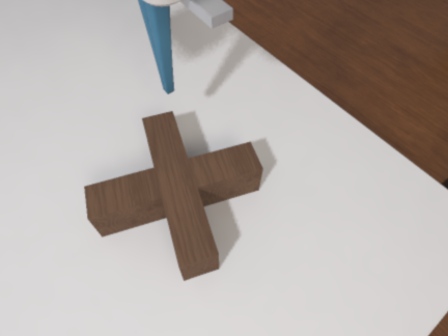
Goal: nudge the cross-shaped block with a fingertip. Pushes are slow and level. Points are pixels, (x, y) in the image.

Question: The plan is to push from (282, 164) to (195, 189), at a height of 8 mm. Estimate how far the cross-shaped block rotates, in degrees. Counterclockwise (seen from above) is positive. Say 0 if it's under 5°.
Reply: 0
